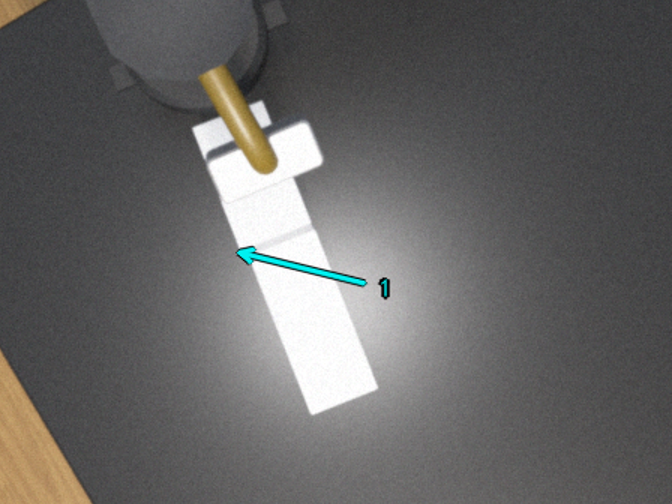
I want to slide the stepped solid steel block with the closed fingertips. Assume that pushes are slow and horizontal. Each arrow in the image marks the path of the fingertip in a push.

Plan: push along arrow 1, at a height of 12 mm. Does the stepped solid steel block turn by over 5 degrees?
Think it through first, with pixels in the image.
The push goes from [363, 283] to [240, 252].
In the image, it goes mostly left.
The center of mass is at [269, 215].
The push's line passes below the center of mass.
Pushing left, below the center of mass, turns it clockwise.
Answer: Yes.
